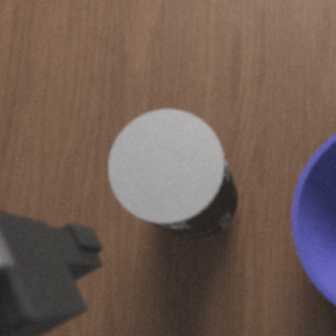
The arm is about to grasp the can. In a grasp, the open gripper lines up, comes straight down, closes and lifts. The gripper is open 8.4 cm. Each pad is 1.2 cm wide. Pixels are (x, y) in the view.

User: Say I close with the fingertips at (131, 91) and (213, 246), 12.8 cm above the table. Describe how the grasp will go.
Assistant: It's held firmly, and lifts cleanly.
